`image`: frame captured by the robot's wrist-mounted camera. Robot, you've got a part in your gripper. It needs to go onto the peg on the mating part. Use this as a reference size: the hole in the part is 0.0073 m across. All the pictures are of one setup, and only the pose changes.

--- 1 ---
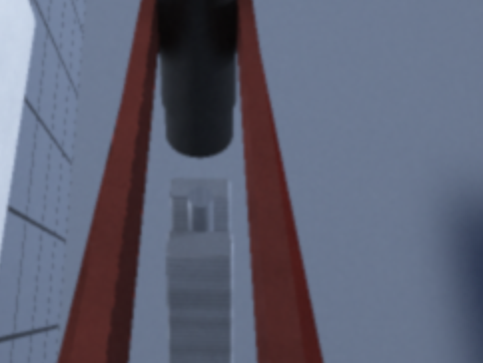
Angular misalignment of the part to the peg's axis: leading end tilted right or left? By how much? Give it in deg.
0.0 degrees
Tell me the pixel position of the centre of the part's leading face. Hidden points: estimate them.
(199, 133)
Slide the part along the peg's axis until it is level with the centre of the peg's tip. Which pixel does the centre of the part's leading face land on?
(200, 196)

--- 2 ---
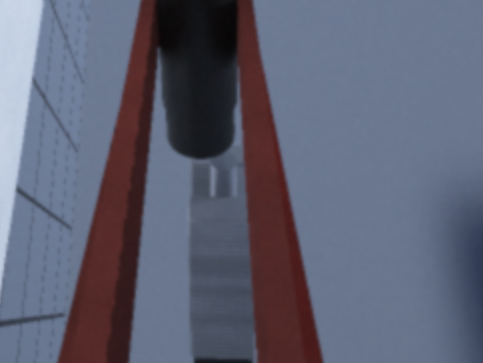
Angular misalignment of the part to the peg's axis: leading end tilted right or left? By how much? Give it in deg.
Right, 0.6 degrees
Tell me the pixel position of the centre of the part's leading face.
(200, 135)
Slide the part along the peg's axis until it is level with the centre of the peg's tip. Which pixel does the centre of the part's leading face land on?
(201, 161)

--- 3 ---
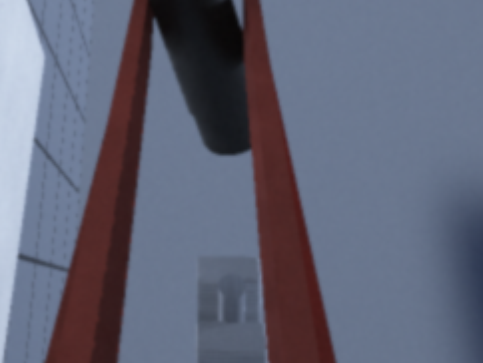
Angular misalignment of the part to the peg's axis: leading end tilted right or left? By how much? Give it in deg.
Right, 15.0 degrees
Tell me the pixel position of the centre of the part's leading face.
(234, 130)
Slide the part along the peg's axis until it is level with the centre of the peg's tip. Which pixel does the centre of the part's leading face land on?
(233, 230)

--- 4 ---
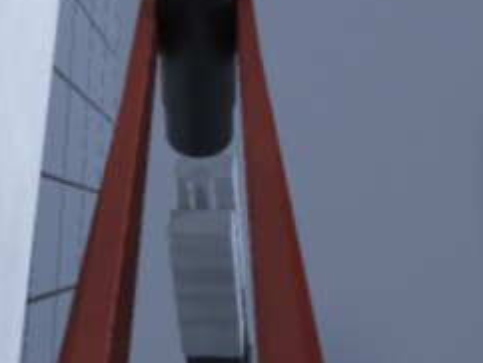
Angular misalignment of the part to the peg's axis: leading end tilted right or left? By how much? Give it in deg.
Left, 4.9 degrees
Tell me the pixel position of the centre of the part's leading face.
(199, 133)
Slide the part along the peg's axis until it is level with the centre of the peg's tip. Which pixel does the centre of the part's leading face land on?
(205, 177)

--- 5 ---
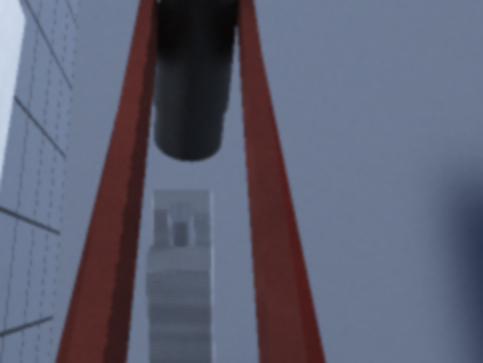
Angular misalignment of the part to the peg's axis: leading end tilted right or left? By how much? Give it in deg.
Left, 5.3 degrees
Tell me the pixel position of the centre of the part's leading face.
(187, 138)
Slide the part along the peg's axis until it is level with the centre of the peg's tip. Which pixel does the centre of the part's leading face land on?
(189, 208)

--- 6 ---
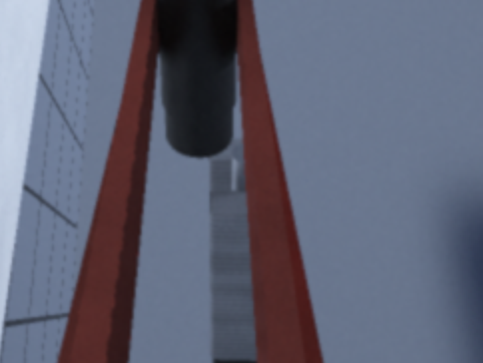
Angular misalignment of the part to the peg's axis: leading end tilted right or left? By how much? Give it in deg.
0.0 degrees
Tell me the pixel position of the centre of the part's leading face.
(199, 133)
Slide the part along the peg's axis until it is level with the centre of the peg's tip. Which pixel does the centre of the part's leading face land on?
(199, 138)

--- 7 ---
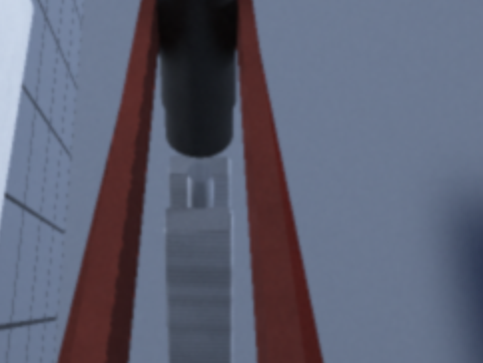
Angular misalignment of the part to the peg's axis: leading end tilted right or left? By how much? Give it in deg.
0.0 degrees
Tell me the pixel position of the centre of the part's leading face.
(199, 133)
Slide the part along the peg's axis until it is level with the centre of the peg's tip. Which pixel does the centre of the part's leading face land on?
(199, 171)

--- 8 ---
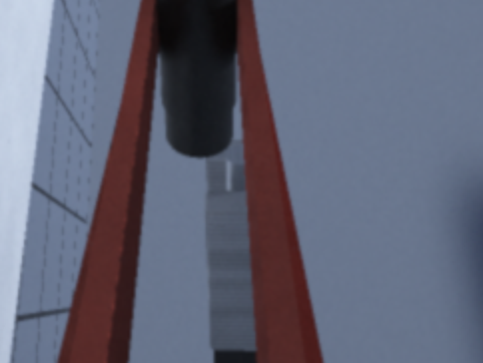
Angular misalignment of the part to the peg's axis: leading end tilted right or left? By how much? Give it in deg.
Left, 1.3 degrees
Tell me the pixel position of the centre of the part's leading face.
(199, 133)
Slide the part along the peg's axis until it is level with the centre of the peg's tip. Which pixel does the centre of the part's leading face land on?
(200, 157)
